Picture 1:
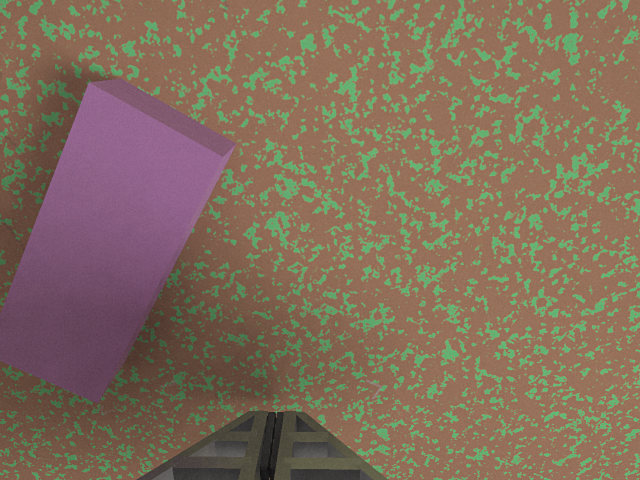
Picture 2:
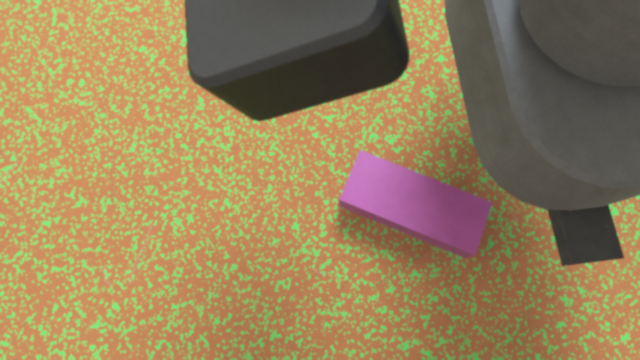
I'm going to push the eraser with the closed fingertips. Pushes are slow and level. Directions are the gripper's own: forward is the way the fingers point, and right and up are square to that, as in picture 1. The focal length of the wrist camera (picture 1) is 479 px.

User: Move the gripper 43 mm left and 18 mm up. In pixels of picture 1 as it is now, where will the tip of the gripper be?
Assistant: [60, 346]

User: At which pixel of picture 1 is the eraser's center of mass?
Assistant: [108, 250]

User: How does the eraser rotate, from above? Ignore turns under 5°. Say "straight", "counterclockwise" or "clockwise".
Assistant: clockwise
